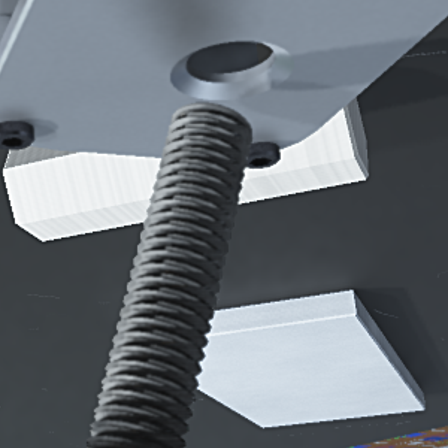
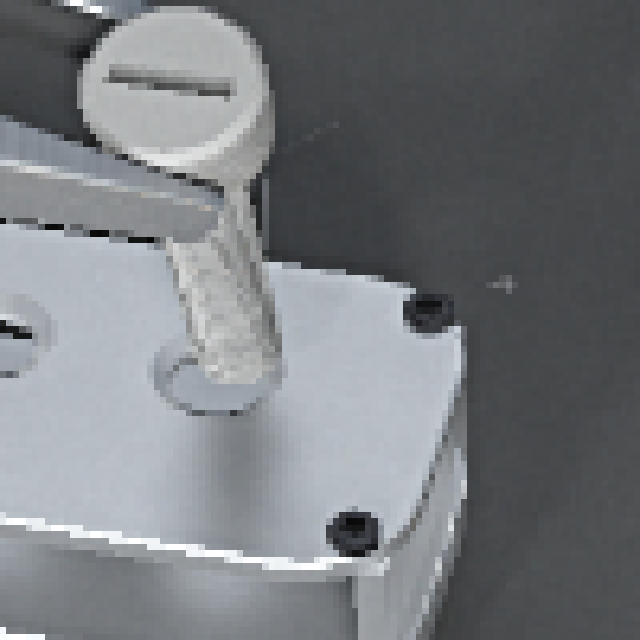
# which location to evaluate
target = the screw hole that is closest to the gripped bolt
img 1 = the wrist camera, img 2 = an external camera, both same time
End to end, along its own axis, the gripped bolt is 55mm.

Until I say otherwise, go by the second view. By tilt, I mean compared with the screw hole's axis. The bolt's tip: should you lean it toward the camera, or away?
toward
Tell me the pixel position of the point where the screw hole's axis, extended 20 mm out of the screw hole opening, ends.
(210, 233)
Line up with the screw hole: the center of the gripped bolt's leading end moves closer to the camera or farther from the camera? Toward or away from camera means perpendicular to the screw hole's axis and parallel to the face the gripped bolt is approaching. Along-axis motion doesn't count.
Farther
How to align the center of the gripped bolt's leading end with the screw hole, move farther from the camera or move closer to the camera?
Farther
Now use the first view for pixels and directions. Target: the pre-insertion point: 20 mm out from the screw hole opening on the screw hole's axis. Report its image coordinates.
(250, 230)
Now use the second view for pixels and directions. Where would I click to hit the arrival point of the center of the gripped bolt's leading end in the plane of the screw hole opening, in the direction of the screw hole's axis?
(239, 385)
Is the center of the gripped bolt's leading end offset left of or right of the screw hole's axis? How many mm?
Right, 2.4 mm
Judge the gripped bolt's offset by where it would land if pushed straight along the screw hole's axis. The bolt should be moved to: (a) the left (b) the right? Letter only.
a
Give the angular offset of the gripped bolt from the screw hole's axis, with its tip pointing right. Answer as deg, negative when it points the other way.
+6
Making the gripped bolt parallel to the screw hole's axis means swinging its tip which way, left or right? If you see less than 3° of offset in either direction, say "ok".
Left
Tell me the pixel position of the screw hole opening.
(217, 370)
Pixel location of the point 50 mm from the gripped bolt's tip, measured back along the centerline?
(177, 106)
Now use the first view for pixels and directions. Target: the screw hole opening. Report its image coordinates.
(231, 72)
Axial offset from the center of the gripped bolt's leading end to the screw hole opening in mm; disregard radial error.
5.7 mm
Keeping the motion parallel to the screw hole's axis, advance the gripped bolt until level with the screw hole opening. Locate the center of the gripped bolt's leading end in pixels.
(208, 82)
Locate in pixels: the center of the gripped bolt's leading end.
(212, 124)
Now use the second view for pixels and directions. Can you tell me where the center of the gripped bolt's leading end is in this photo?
(238, 346)
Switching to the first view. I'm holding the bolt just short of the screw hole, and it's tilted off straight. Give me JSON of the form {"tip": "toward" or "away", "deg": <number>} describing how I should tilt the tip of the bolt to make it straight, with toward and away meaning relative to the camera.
{"tip": "toward", "deg": 9}
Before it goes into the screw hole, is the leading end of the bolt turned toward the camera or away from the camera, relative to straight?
away
